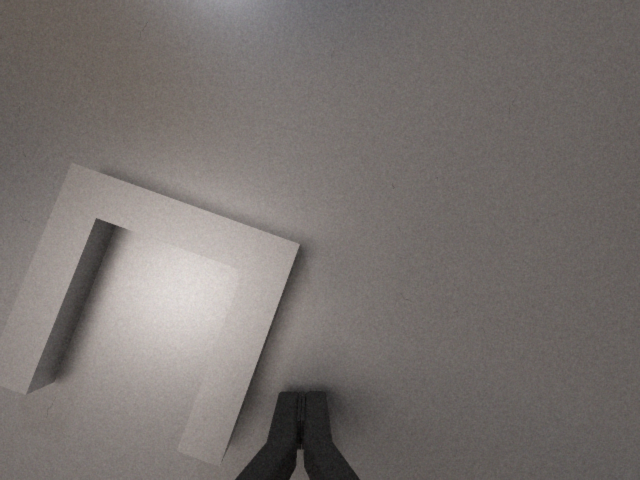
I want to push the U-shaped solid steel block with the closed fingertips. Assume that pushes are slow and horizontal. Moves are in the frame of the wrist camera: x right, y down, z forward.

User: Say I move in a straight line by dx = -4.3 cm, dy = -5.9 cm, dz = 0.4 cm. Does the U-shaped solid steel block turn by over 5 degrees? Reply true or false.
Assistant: true

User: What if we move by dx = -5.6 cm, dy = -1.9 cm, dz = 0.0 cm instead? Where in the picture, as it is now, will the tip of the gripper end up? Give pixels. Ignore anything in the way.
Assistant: (180, 364)

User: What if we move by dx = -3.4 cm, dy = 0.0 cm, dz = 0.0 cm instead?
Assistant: (228, 405)

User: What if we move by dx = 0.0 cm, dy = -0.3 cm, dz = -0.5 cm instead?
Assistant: (302, 403)
